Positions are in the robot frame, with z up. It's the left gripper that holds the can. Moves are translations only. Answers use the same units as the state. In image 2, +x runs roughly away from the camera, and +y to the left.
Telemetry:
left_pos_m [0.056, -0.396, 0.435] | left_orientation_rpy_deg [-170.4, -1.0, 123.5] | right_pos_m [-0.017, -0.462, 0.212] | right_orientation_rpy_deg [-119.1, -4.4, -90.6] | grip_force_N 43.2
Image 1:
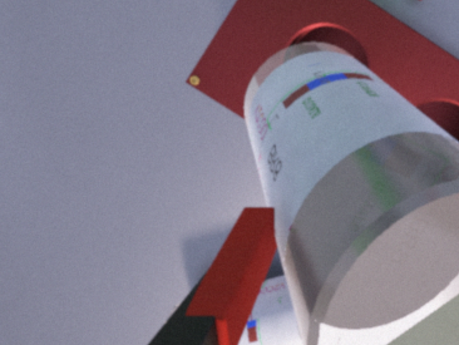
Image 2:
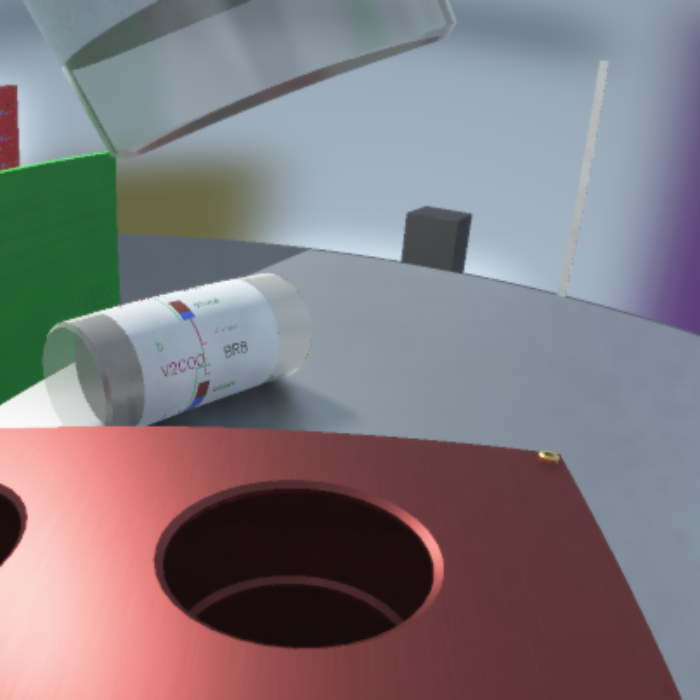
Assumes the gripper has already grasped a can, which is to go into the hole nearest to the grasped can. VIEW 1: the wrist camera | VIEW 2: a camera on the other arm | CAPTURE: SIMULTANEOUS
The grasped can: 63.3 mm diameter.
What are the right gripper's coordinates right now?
[-0.017, -0.462, 0.212]
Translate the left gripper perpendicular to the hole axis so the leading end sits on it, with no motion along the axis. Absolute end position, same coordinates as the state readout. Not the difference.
[0.059, -0.404, 0.435]
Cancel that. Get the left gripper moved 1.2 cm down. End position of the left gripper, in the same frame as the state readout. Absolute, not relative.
[0.056, -0.396, 0.423]
